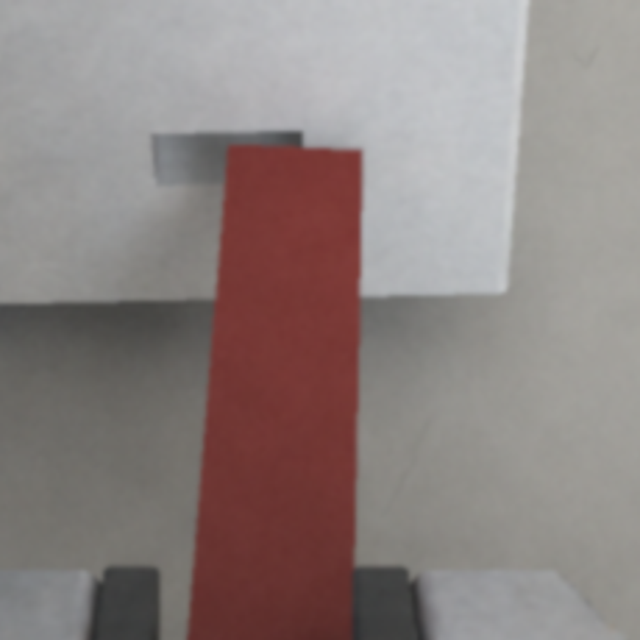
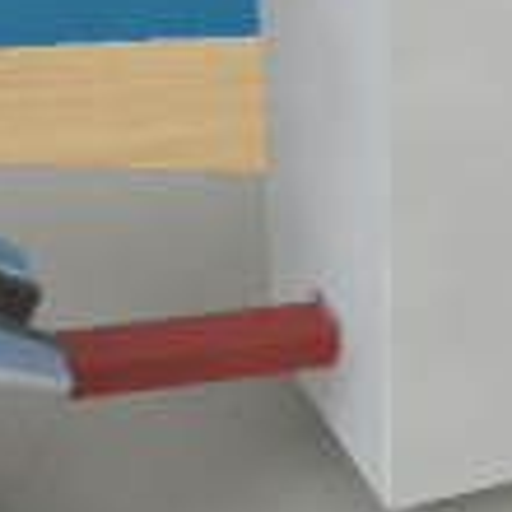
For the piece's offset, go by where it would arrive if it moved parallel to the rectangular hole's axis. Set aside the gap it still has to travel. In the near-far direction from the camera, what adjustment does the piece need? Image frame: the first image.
Move it farther from the camera.
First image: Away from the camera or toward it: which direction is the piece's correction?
Away from the camera.
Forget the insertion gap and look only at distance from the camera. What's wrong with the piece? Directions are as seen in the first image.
Too close to the camera.
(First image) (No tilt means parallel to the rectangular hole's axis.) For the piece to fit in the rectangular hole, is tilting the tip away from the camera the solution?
No
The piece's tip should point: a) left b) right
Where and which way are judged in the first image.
a
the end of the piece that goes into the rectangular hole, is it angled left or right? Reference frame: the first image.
right
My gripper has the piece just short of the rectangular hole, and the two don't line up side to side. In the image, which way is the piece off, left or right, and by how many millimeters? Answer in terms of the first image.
Right, 3.7 mm
